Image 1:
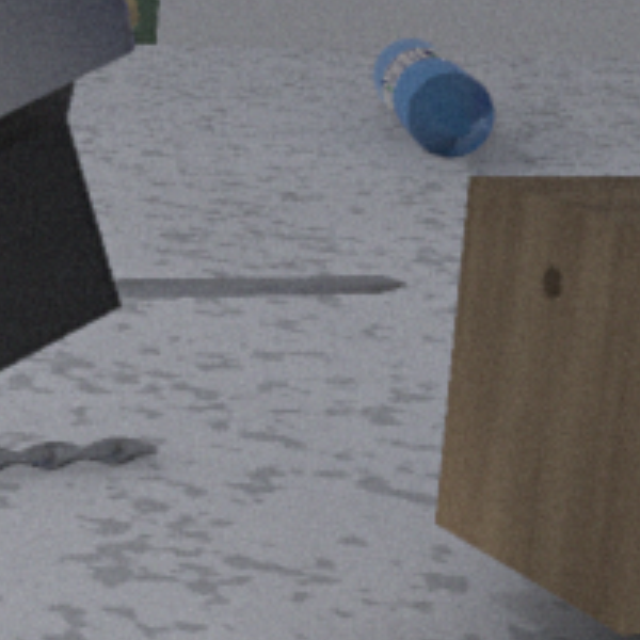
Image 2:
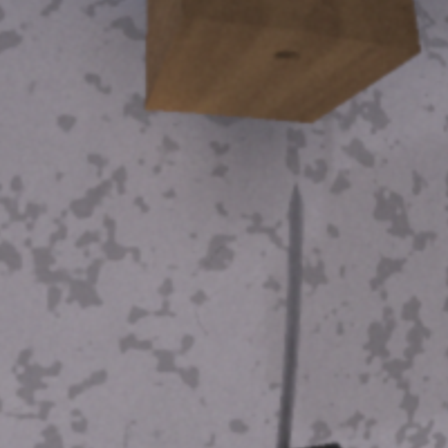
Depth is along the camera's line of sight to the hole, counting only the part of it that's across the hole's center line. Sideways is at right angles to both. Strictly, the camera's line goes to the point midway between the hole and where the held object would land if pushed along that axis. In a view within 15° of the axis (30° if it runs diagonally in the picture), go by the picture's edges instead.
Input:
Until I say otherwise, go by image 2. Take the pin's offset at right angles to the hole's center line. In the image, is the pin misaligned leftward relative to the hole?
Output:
No
